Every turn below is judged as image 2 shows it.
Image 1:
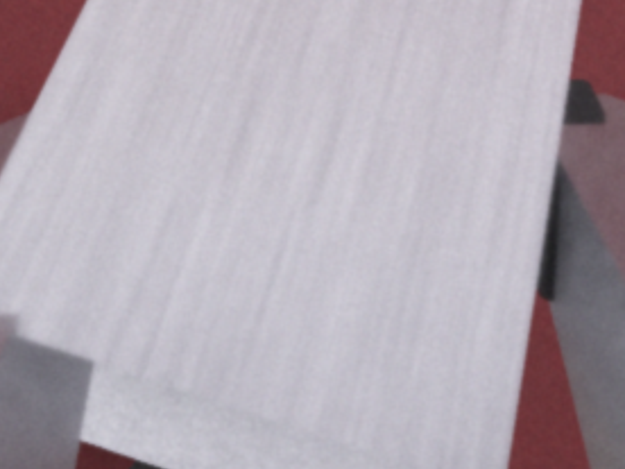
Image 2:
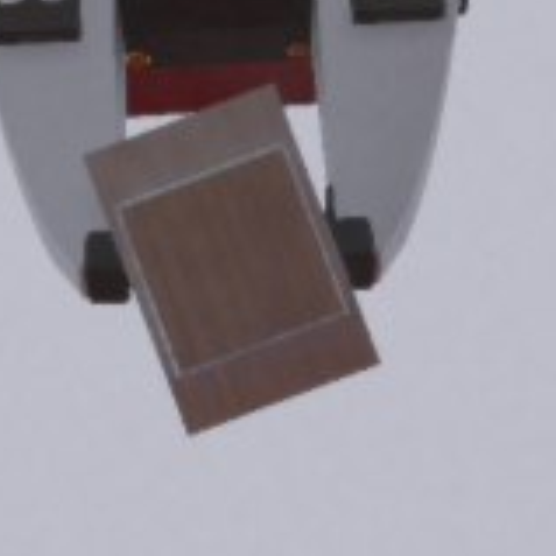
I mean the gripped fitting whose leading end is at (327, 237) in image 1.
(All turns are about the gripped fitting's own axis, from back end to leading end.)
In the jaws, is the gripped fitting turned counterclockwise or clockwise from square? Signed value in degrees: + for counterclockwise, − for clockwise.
17.6

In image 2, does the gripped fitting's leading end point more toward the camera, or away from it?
toward

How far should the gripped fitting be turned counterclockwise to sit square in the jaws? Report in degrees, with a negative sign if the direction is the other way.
-17.6
